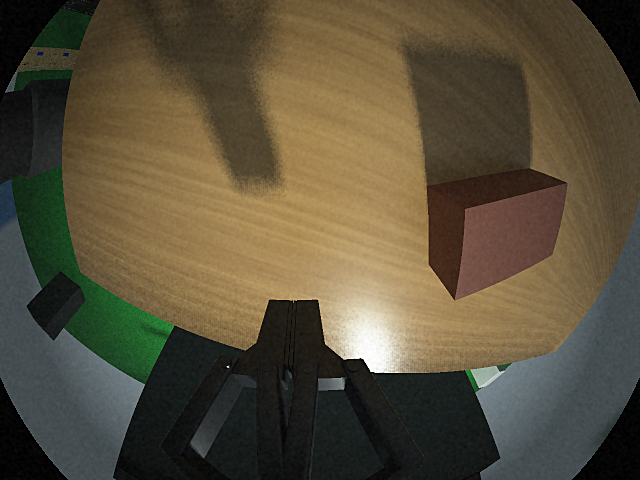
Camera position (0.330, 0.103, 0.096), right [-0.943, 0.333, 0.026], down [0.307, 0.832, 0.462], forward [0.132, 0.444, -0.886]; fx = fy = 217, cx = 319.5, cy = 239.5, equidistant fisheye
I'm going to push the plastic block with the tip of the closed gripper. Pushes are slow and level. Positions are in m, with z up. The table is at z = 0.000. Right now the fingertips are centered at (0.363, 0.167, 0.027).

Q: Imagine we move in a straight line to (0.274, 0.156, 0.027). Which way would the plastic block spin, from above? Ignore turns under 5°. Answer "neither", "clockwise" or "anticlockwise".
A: clockwise
